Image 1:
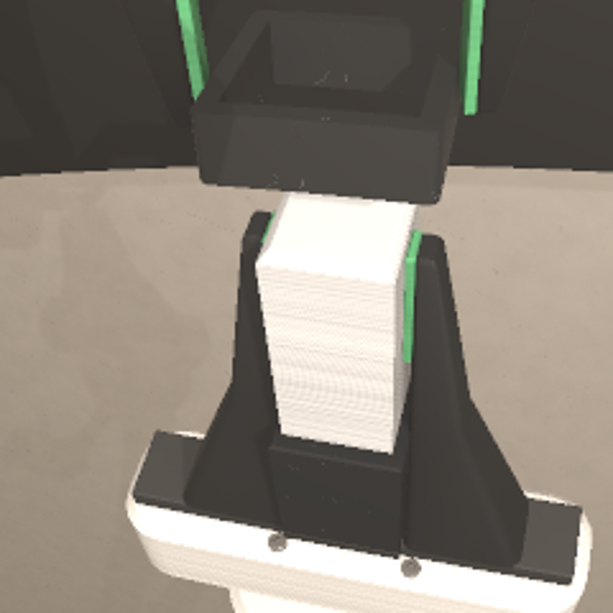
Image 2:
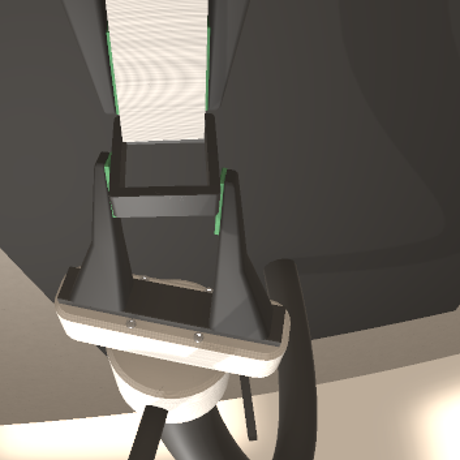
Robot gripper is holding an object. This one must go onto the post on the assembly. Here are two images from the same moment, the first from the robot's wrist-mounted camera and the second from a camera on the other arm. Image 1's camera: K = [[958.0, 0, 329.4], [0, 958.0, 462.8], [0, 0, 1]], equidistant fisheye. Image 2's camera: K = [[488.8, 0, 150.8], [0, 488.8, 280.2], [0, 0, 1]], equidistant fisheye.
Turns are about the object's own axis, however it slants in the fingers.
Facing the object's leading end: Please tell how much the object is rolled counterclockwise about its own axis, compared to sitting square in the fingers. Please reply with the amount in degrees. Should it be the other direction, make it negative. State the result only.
13

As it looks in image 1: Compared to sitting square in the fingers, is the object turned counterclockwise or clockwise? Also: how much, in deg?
clockwise, 13°

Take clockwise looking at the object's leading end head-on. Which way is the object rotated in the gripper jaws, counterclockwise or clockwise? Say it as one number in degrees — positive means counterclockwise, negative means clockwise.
13
